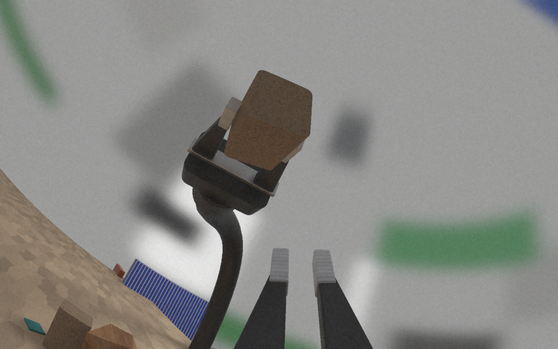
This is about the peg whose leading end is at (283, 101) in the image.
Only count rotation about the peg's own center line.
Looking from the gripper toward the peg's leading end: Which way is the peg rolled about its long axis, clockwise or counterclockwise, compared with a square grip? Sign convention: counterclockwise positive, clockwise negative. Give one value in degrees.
-12

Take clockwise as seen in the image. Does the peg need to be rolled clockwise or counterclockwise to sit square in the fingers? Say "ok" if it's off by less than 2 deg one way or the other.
Clockwise

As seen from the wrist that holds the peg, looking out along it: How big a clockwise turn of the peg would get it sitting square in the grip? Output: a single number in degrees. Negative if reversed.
-12

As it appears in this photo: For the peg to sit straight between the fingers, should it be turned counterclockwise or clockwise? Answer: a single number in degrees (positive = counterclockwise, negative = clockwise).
-12
